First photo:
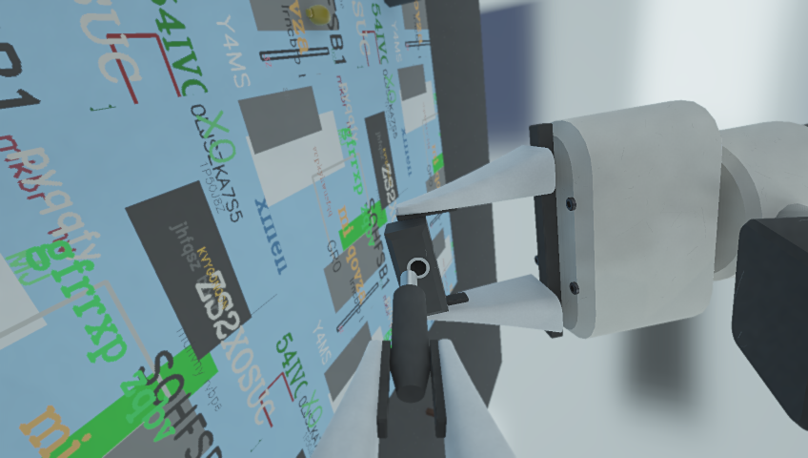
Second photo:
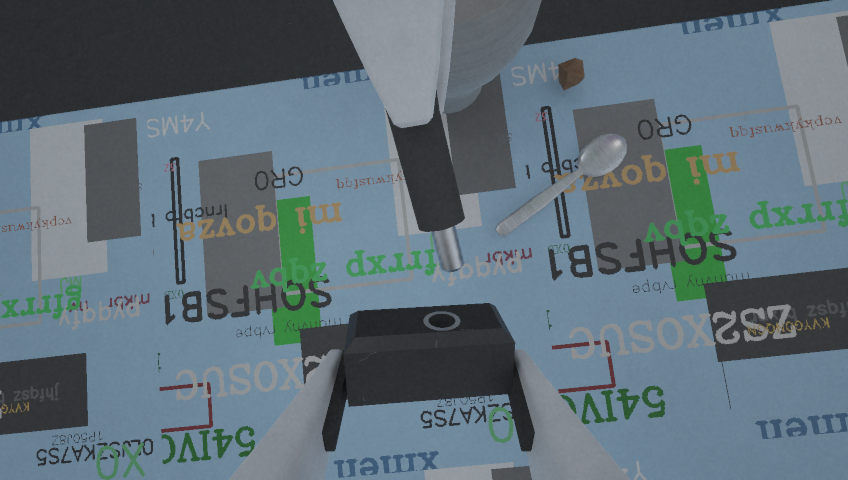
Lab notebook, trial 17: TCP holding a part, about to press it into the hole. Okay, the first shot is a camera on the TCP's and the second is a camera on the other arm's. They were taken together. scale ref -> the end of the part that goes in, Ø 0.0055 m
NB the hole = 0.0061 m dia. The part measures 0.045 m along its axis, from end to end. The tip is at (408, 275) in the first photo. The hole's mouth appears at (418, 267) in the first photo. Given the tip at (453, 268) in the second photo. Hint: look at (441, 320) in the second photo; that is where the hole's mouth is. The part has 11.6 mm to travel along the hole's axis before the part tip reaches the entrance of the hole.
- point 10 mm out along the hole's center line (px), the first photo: (418, 279)
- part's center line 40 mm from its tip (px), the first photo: (410, 375)
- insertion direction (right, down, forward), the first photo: [0.02, -0.29, 0.96]
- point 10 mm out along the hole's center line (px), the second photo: (441, 280)
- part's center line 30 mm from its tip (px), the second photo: (419, 134)
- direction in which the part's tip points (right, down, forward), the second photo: [0.25, 0.92, 0.31]
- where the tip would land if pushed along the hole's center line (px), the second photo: (452, 313)
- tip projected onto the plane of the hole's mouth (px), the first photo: (409, 262)
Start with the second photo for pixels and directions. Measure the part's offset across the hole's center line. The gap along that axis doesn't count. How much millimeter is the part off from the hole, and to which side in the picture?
2 mm to the right
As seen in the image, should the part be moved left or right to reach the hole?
Left
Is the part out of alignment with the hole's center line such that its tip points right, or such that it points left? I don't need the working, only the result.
right
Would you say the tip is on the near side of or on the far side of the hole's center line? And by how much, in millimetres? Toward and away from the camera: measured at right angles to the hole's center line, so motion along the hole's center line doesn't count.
far side, 3 mm
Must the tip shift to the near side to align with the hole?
yes
